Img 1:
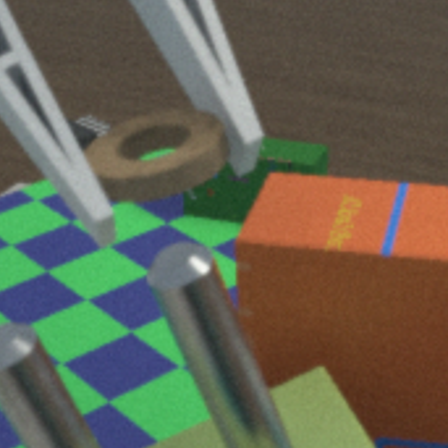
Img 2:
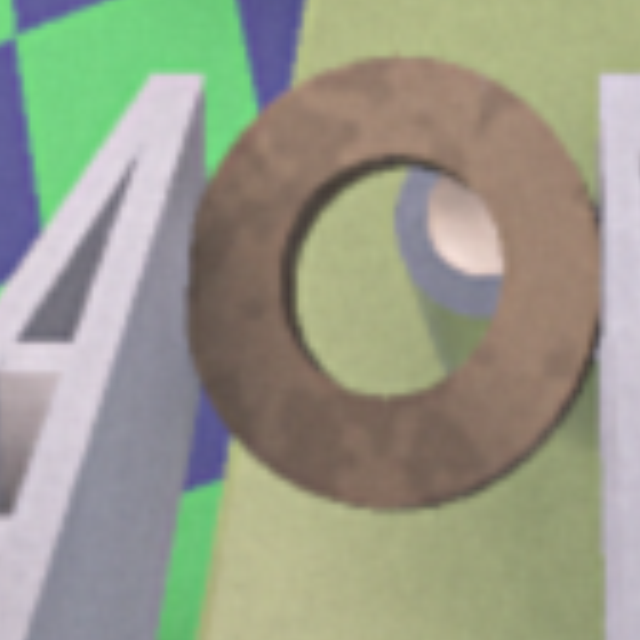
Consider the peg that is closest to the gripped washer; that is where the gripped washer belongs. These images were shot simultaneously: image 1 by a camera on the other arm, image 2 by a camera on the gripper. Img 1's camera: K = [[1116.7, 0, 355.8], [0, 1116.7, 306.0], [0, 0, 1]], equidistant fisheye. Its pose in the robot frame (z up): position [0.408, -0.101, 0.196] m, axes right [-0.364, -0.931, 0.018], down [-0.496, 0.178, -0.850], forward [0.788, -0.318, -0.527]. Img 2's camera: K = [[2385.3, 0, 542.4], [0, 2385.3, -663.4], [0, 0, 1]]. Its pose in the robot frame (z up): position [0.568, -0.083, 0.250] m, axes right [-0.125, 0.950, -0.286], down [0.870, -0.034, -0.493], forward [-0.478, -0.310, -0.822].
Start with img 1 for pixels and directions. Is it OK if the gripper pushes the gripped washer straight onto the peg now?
No. Tilt the gripped washer's rear end 6 degrees left, pivoting on its leading end. Shift the gripped washer 3.0 mm left and 5.6 mm to the near side. Then slide it straight on.

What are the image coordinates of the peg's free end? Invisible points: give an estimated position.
[175, 255]

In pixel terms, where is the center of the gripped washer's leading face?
[160, 167]

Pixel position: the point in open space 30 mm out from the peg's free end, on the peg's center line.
[99, 76]

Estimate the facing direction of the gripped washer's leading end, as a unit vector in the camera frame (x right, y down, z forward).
[0.16, 0.81, 0.56]

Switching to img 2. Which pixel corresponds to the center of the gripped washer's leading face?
[404, 283]

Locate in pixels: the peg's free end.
[485, 213]

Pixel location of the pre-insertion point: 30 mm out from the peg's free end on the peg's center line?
[471, 106]

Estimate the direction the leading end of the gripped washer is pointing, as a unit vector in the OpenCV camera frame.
[0.11, 0.48, 0.87]

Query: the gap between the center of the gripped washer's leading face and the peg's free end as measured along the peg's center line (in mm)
11.3 mm

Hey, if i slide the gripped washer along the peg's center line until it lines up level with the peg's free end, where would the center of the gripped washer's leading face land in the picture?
[414, 311]

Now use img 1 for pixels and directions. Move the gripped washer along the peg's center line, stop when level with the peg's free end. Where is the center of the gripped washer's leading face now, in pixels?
[186, 229]
